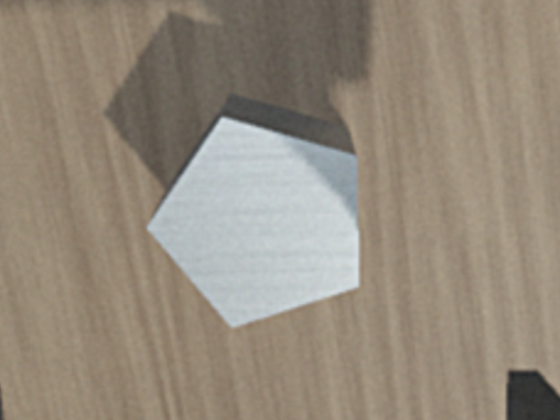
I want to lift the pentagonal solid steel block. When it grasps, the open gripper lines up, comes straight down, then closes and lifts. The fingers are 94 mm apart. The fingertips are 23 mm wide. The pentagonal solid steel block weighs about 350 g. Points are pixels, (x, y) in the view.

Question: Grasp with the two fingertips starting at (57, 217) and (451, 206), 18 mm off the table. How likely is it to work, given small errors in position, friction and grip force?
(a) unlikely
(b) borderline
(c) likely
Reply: c
